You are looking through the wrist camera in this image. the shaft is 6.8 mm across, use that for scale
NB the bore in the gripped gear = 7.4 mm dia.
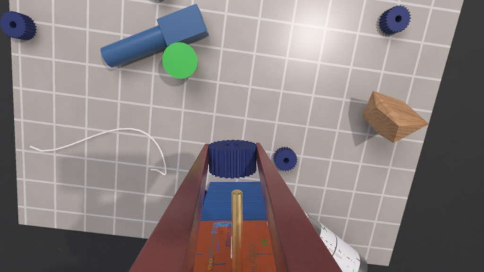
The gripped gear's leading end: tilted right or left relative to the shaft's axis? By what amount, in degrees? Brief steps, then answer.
Leading end at (232, 170)
10 mm back along its center line: (232, 154)
If it were straight, that would be at (232, 154)
The difference has a component of 0.0 px right
At about 1.7 px/mm, that's 0.0 / 1.7 = 0.0 mm
Its tail end leans asin(0.0 / 10) = 0° that way
Answer: 0 degrees
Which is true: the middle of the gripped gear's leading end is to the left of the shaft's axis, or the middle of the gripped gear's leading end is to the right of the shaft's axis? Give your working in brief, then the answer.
Leading end at (232, 170), shaft at (237, 191)
Gap along the axis ≈ 14.0 mm
Pushed straight on, it lands at (232, 192)
Its miss has a component of 4.0 px left
Scale that way ≈ 1.64 px/mm
Offset = 4.0 / 1.64 = 2.4 mm
Answer: left
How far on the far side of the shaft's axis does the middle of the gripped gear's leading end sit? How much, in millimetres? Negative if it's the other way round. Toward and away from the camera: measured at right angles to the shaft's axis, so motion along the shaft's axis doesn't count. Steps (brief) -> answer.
Leading end at (232, 170), shaft at (237, 191)
Gap along the axis ≈ 14.0 mm
Pushed straight on, it lands at (232, 192)
Its miss has a component of 1.0 px to the near side
Scale that way ≈ 0.67 px/mm
Offset = 1.0 / 0.67 = 1.5 mm
Answer: -1.5
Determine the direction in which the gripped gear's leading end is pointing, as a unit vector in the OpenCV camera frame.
[0.00, 0.98, 0.20]
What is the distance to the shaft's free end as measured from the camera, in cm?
16.4 cm
